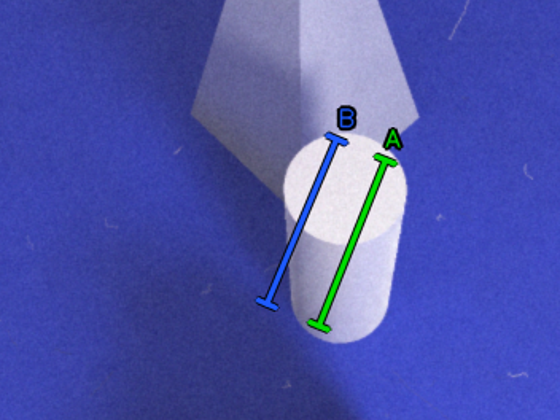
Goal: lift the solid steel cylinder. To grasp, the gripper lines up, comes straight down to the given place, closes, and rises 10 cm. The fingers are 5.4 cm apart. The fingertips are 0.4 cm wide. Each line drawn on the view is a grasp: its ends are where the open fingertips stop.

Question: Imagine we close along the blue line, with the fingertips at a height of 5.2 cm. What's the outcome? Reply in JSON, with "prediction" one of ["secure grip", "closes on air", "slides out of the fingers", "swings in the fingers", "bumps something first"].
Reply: {"prediction": "slides out of the fingers"}
